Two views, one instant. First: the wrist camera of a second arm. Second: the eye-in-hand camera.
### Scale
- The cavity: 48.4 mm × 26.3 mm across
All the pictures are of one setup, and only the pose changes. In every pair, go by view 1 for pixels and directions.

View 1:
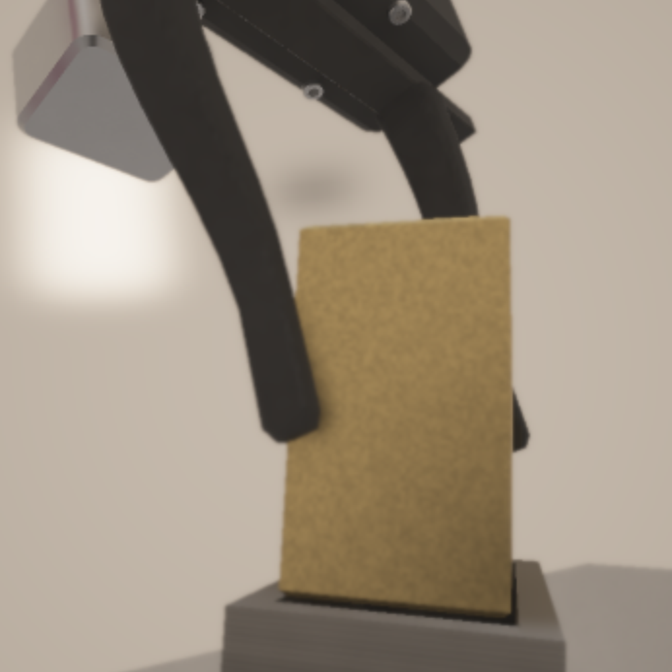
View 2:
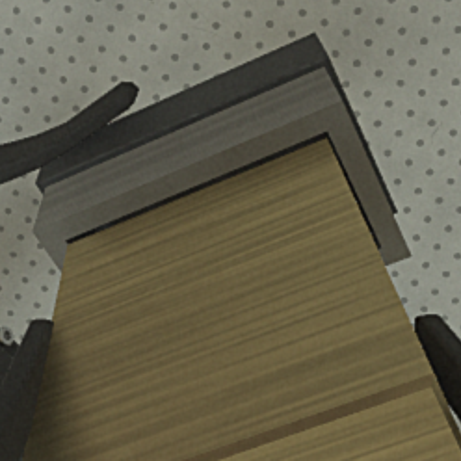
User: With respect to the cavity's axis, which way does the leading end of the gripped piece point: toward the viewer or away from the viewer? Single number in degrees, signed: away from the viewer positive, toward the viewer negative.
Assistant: 0

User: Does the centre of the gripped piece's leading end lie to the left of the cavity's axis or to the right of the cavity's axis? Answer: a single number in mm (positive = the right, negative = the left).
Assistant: 0

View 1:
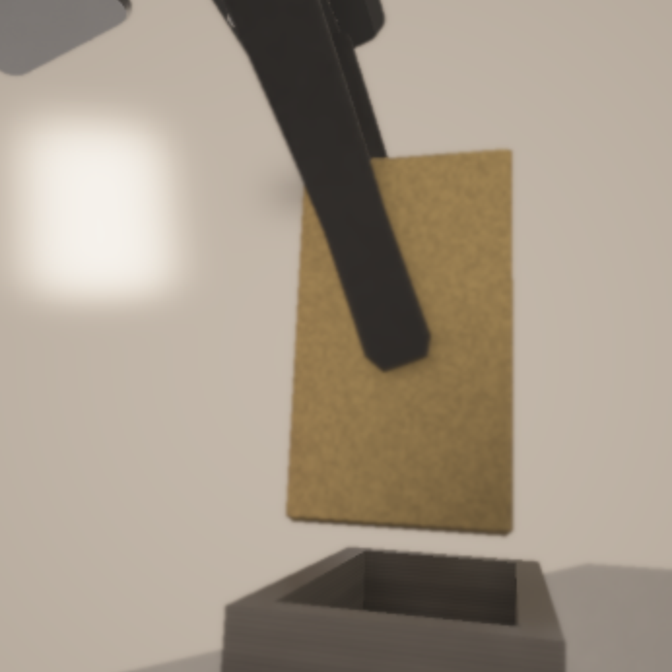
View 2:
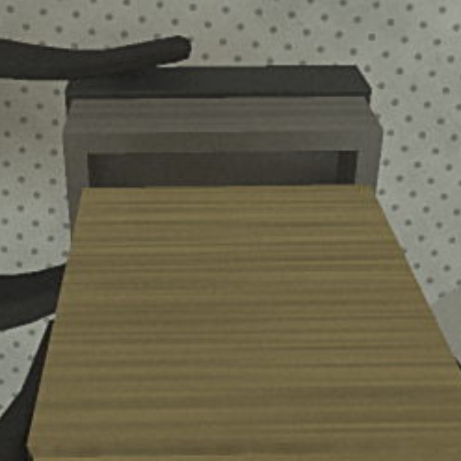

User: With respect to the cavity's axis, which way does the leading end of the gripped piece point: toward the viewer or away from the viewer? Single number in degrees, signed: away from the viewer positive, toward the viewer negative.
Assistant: 0

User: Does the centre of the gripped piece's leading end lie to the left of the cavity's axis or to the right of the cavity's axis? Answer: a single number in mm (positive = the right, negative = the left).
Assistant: 0

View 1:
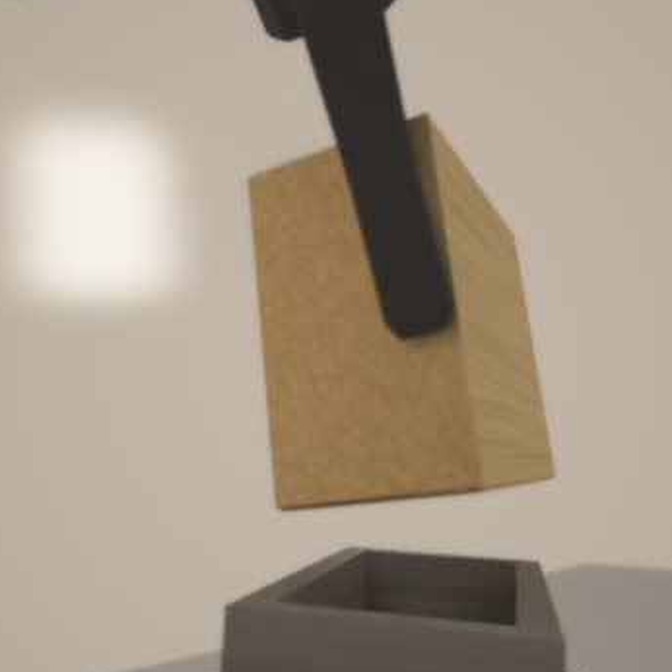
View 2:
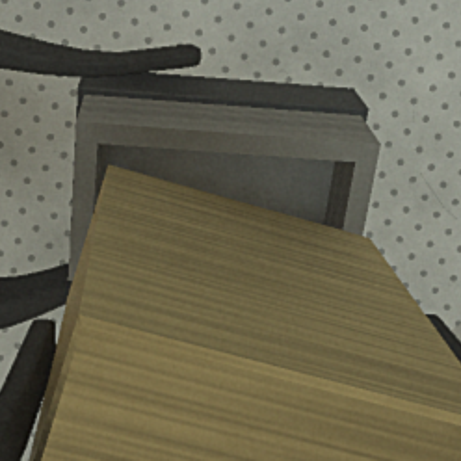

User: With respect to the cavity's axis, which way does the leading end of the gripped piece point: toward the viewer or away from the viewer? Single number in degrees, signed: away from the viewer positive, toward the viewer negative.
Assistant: -1

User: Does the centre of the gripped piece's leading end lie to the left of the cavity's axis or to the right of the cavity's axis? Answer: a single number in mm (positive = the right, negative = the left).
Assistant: 2

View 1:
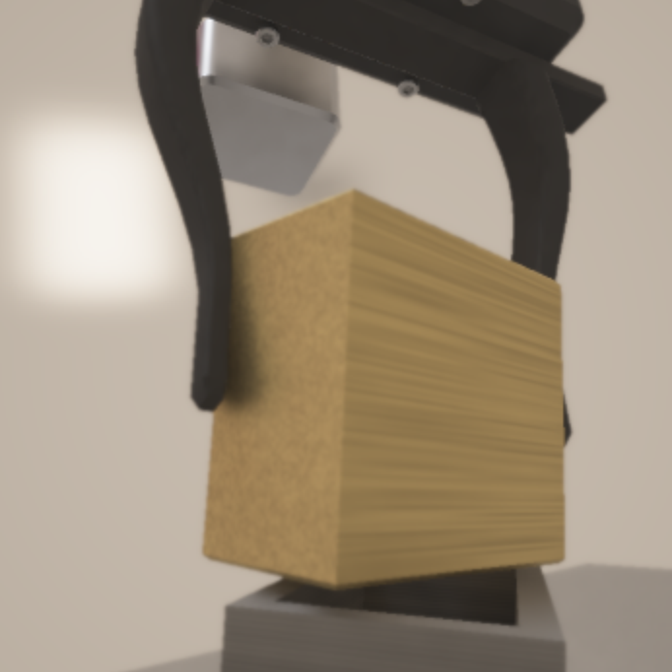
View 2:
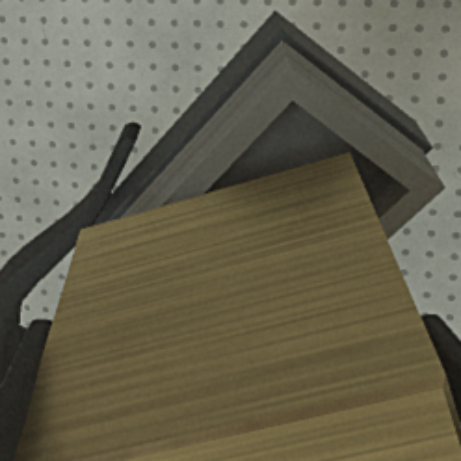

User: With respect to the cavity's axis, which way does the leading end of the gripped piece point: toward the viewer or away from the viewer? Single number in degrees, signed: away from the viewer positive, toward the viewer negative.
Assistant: -1

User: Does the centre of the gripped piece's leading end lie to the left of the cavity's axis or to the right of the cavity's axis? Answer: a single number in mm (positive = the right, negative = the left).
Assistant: -3

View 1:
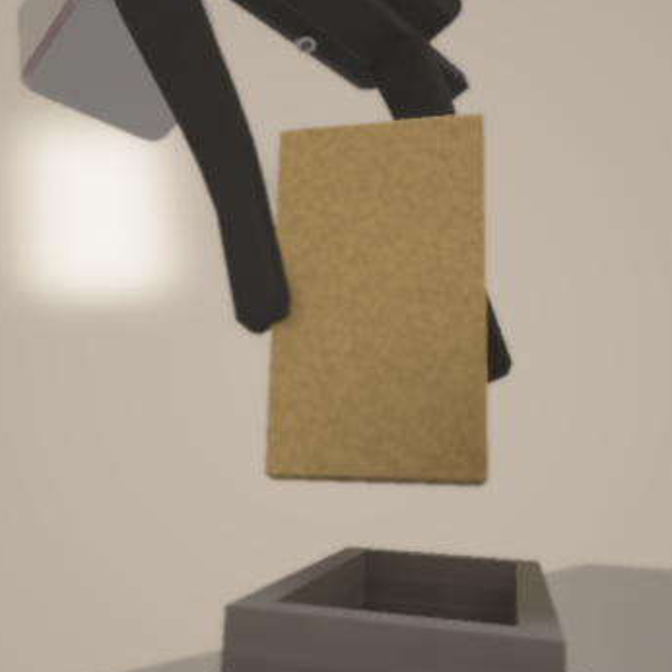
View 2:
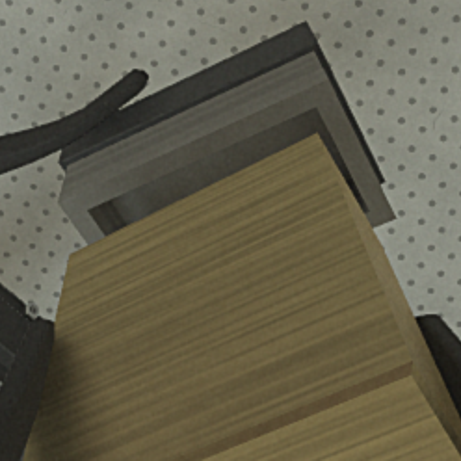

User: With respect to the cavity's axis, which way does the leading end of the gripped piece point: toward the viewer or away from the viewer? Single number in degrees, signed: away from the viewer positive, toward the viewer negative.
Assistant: 0

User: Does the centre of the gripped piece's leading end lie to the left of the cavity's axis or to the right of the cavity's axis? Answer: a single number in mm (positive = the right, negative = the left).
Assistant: -4

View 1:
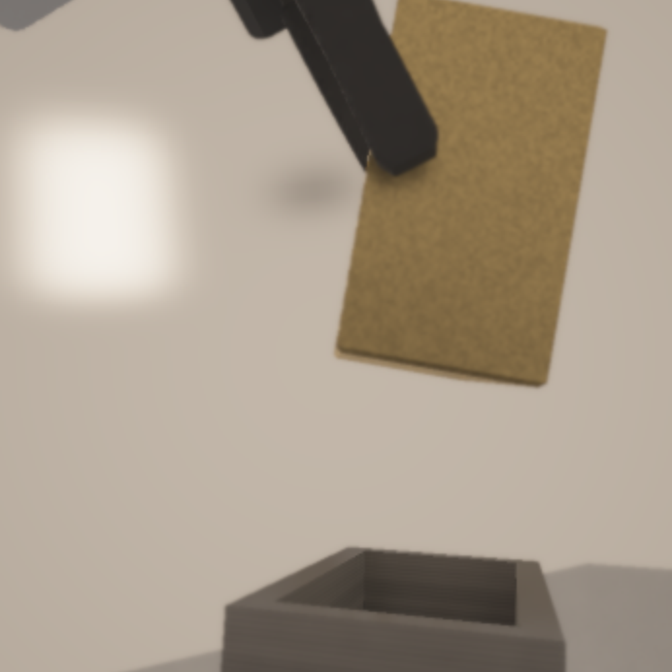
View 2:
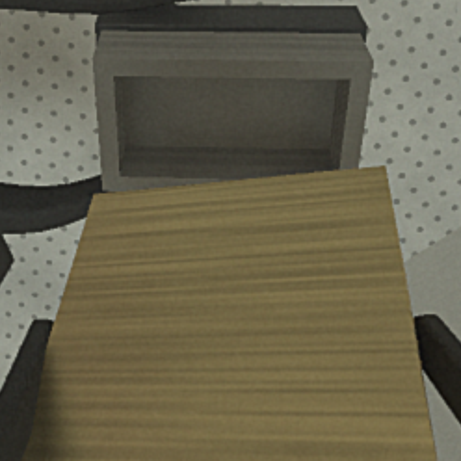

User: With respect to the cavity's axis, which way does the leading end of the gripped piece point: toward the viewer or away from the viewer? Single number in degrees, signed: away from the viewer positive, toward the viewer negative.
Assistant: 7

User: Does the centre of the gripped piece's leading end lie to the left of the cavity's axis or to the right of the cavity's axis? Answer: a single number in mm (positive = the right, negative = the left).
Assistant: -2
